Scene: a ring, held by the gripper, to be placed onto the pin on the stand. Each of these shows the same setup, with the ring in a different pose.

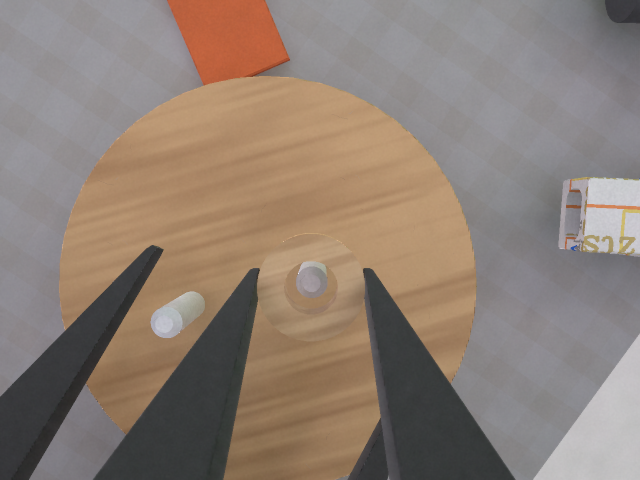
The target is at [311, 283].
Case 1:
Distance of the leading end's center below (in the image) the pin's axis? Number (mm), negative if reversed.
0.0

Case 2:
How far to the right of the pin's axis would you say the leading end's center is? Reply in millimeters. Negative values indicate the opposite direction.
0.0
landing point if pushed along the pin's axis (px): [311, 283]
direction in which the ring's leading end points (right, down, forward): [0.00, -0.06, 1.00]

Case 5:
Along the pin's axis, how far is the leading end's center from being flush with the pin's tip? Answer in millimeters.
Hard to tell when looking along the axis: about 0 to 3 mm. A look from the side would settle it.

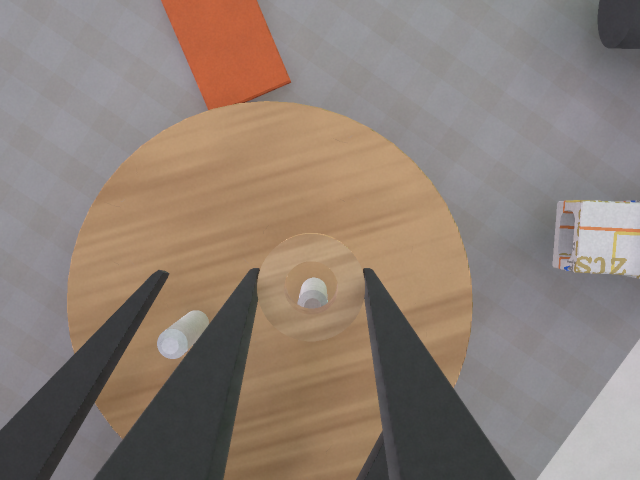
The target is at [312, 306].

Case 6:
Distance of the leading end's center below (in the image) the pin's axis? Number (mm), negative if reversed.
-6.9

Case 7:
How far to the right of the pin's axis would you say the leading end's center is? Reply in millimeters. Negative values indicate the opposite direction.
-0.2
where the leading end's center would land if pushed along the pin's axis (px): [311, 281]
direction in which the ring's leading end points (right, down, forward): [0.00, -0.06, 1.00]

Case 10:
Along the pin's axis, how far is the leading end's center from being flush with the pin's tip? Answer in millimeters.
Hard to tell when looking along the axis: about 0 to 7 mm. A look from the side would settle it.

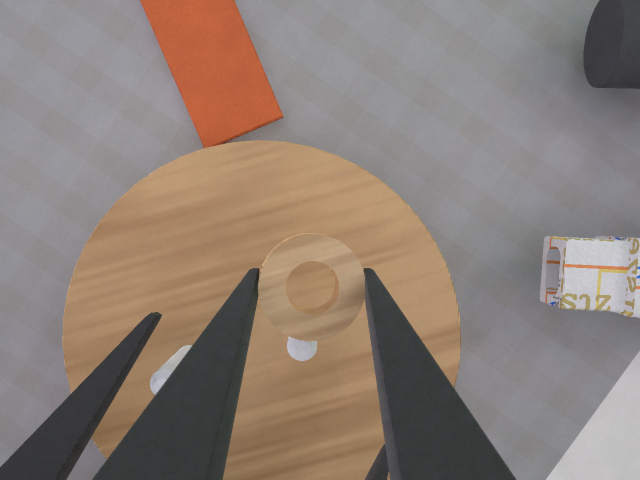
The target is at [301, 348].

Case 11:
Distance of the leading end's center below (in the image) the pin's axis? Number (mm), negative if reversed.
-18.8

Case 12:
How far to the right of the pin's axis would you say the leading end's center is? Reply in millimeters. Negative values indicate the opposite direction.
2.5
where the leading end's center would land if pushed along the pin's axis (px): [310, 280]
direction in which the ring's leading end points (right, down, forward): [-0.11, -0.05, 0.99]
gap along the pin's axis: 6.3 mm

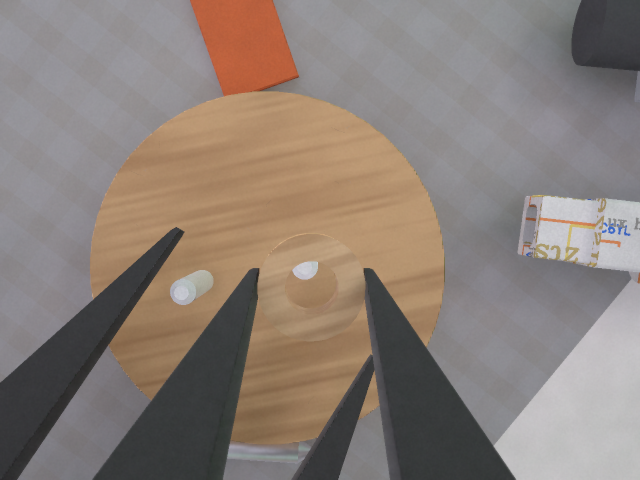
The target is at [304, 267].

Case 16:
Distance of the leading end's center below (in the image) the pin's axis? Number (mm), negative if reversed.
1.2

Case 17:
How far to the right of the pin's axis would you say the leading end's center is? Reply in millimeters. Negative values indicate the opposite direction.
2.5
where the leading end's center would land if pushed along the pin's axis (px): [312, 270]
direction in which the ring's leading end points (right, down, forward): [-0.06, -0.06, 1.00]

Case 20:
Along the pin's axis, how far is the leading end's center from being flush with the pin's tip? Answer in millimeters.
Hard to tell when looking along the axis: about 14 to 30 mm. A look from the side would settle it.

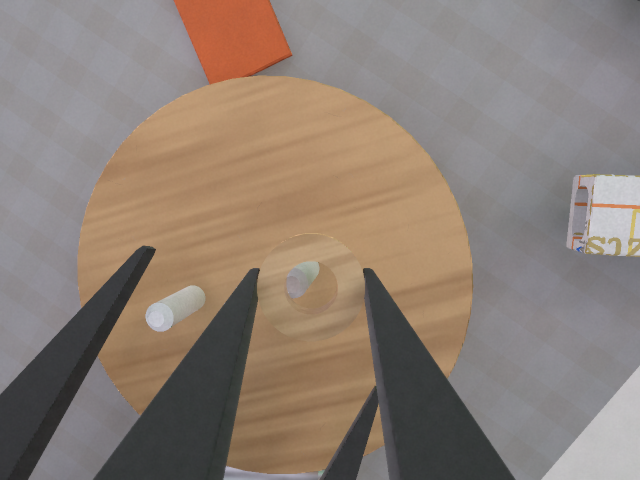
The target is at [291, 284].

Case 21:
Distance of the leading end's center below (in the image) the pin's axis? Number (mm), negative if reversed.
-0.9

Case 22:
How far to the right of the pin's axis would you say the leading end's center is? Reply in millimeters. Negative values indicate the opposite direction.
5.9
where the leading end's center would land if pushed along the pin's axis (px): [313, 281]
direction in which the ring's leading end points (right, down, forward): [0.00, -0.06, 1.00]
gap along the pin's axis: 2.6 mm
